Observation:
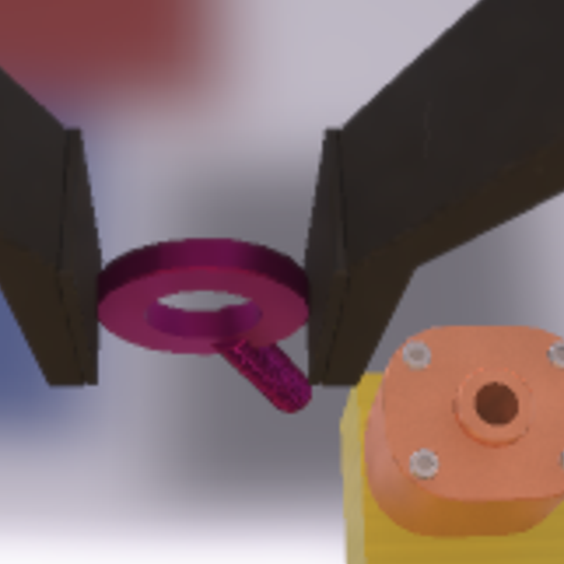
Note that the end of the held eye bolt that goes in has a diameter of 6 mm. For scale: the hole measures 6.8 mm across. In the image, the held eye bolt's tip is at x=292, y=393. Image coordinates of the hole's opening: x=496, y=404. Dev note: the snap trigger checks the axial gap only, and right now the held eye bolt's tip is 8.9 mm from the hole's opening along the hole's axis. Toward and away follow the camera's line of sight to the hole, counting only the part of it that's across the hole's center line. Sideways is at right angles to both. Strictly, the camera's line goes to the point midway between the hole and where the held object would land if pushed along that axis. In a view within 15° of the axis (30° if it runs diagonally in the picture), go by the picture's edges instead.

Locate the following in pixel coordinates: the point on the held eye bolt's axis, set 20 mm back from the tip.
x=242, y=342

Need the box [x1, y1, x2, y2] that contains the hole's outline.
[474, 382, 518, 425]

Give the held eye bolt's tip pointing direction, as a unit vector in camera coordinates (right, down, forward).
[0.37, 0.36, 0.86]

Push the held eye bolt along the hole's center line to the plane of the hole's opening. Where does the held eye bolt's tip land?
x=288, y=415

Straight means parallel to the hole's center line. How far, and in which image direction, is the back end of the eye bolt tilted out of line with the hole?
19° to the left

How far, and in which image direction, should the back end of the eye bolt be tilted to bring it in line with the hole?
19° to the right

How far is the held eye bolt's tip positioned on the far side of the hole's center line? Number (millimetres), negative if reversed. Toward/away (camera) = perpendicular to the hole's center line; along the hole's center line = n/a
-15

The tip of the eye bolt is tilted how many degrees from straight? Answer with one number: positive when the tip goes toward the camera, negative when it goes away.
-11°
